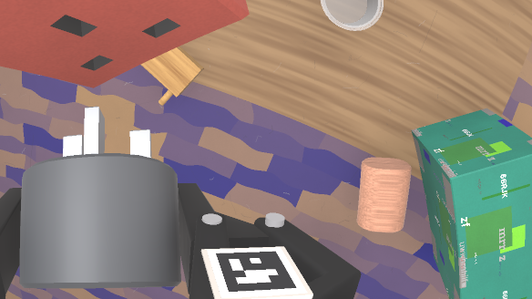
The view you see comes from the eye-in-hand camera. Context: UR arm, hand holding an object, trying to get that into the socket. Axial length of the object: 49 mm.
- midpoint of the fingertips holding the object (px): (102, 208)
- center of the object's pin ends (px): (100, 122)
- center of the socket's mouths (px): (98, 35)
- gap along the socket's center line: 10.6 mm

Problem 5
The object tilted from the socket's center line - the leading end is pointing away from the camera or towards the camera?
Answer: away

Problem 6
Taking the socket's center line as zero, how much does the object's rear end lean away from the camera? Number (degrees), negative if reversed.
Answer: -6
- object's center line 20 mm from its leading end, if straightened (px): (107, 186)

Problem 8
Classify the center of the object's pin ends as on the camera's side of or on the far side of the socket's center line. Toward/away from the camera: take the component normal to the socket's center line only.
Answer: far side

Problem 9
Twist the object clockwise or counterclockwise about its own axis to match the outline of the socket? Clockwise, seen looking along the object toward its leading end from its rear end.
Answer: counterclockwise

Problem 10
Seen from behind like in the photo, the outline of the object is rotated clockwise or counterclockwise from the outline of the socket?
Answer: clockwise
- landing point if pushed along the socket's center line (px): (97, 90)
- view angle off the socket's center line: 59°
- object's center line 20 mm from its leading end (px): (100, 185)

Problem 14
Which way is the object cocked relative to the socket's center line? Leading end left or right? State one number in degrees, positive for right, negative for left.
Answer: 6

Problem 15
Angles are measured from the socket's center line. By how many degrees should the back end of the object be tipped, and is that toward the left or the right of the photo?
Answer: 6°, toward the right.
